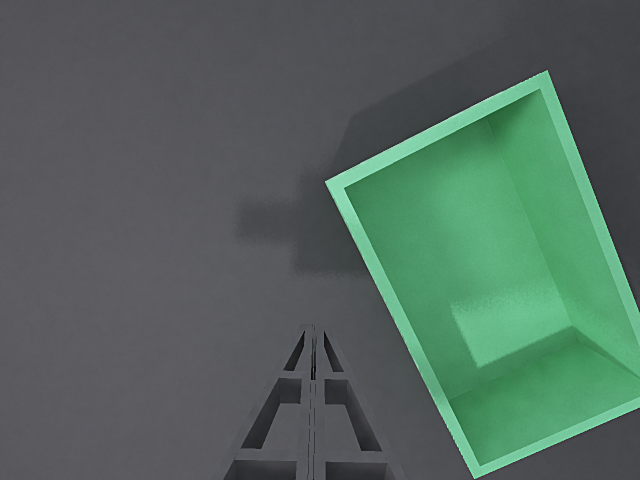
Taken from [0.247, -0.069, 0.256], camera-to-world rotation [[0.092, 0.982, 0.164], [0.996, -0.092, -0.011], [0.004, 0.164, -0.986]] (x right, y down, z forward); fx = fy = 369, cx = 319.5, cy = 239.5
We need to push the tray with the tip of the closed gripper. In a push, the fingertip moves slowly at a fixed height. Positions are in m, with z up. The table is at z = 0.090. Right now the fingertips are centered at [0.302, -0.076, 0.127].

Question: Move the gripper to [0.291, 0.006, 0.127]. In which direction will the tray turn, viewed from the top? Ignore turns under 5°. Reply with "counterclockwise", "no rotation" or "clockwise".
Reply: no rotation

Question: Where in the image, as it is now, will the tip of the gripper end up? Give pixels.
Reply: [537, 281]

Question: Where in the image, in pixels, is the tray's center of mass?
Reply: [474, 273]

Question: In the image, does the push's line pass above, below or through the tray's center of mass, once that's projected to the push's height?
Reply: Through it
